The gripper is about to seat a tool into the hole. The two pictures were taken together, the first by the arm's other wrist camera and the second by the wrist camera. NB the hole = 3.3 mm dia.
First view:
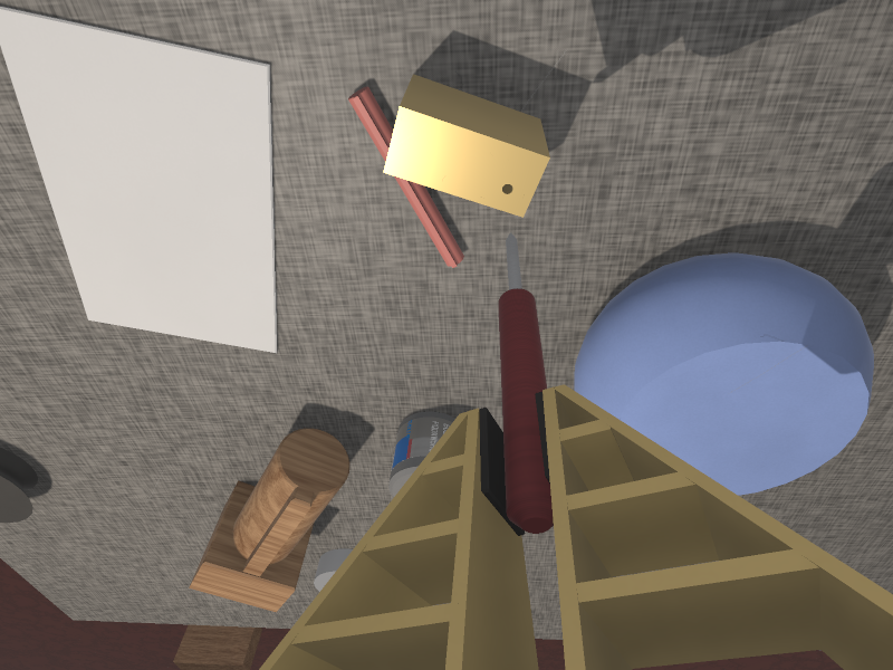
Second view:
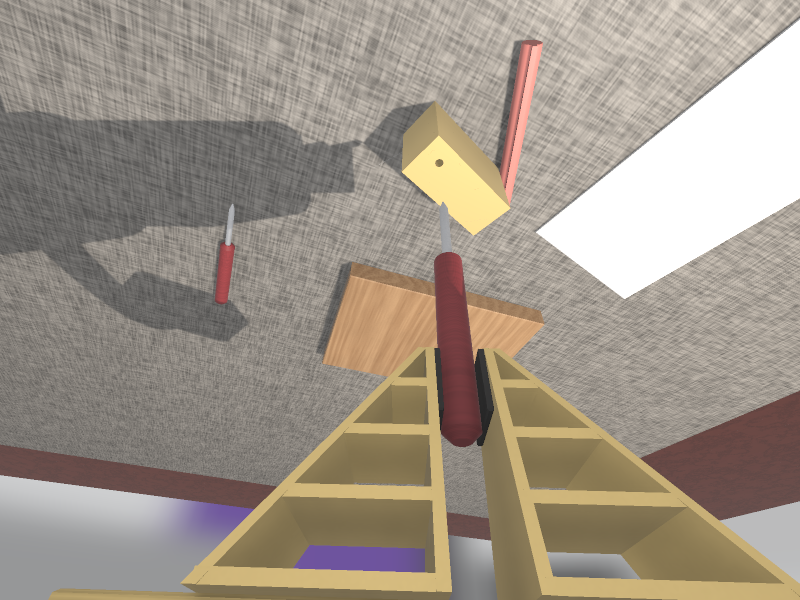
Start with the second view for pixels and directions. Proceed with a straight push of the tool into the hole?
Yes. It's lined up and straight, so push it straight in.
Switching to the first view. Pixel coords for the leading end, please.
[510, 233]
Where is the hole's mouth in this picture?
[507, 189]
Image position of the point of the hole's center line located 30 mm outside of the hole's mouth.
[511, 237]
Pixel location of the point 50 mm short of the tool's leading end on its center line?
[521, 359]
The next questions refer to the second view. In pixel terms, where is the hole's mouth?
[439, 163]
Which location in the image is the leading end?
[442, 202]
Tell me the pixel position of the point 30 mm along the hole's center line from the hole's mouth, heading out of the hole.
[443, 204]
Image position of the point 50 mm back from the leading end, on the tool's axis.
[451, 309]
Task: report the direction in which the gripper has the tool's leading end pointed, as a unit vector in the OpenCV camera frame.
[0.03, -0.73, 0.68]
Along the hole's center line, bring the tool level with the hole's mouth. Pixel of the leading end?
[439, 163]
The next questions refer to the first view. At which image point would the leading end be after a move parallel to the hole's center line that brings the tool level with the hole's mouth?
[507, 188]
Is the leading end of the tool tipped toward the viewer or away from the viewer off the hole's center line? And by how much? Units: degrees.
Away, 0.3 degrees
